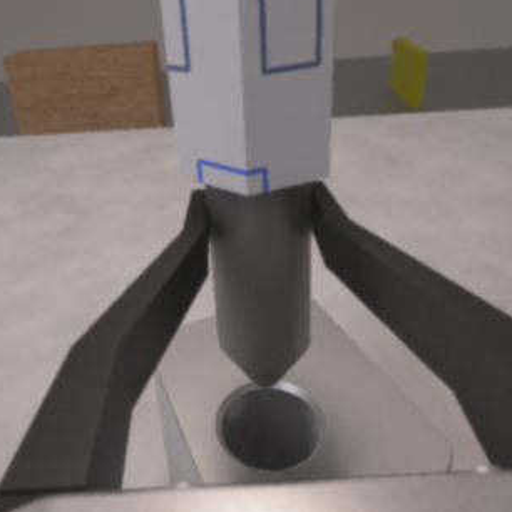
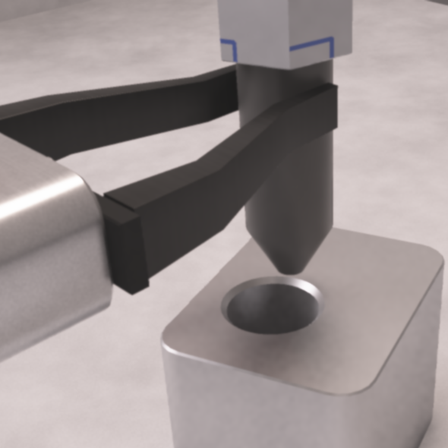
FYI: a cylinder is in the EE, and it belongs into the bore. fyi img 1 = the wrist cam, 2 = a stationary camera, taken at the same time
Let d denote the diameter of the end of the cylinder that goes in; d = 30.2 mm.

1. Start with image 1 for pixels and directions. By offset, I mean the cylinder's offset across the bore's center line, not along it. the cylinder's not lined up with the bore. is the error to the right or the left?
to the left
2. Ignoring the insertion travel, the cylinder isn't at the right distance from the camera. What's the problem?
It's too far from the camera.
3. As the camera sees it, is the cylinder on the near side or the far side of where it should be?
the far side
